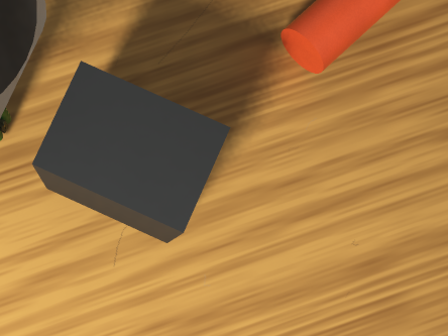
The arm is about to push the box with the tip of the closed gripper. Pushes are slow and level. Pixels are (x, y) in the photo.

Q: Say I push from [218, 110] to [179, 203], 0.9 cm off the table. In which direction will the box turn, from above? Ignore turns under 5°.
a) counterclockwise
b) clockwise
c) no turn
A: b
